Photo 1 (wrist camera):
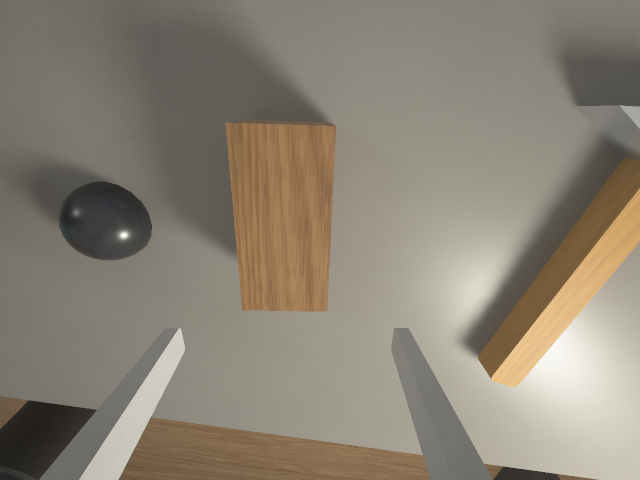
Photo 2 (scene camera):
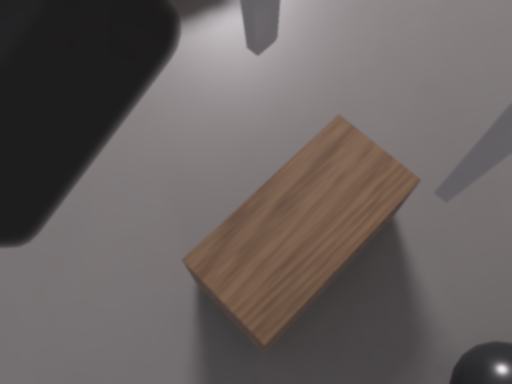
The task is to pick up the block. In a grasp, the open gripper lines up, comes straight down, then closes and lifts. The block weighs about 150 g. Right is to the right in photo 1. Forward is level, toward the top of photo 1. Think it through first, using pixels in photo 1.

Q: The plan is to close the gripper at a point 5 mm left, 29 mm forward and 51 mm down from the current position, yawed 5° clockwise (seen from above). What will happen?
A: Open fingertips: (203, 217) and (364, 230)
Their height above the table: 52 mm
Way in: clear.
Between the pads: nothing. They close 4 mm short of it.
Answer: The fingers miss it, and close on air.
